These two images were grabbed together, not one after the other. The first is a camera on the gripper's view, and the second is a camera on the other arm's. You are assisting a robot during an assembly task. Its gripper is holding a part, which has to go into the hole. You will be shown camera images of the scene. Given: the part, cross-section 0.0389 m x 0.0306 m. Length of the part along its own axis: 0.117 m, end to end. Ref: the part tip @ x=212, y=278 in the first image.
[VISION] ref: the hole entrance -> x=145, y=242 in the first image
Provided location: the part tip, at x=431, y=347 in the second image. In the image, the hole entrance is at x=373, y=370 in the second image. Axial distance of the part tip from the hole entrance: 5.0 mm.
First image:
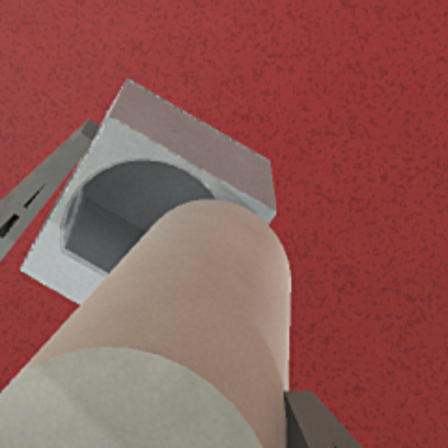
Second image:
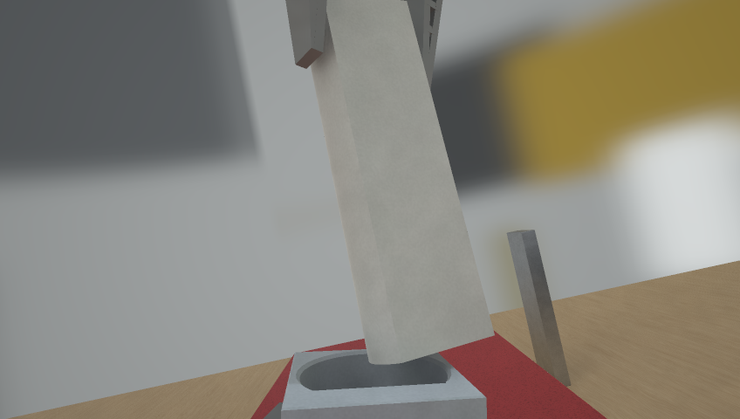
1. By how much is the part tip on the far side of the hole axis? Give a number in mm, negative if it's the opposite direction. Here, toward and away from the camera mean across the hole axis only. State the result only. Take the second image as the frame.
6.2

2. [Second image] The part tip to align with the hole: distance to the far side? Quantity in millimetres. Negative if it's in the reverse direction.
-6.2

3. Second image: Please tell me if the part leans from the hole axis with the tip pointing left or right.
Right

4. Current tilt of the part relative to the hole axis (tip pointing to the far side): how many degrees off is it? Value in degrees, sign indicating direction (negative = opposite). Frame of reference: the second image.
-7

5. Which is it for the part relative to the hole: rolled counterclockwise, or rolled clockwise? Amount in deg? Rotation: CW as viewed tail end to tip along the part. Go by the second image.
16° counterclockwise
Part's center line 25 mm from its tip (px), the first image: x=201, y=305
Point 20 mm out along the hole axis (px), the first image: x=137, y=278
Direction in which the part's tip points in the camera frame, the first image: [0.16, 0.07, 0.98]
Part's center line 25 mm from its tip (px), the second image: x=412, y=267
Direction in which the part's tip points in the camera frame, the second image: [0.21, 0.96, -0.21]
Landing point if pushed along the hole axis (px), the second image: x=431, y=364
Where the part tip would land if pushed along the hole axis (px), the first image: x=212, y=269

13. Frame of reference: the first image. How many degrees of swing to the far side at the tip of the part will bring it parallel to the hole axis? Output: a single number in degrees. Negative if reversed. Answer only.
-12
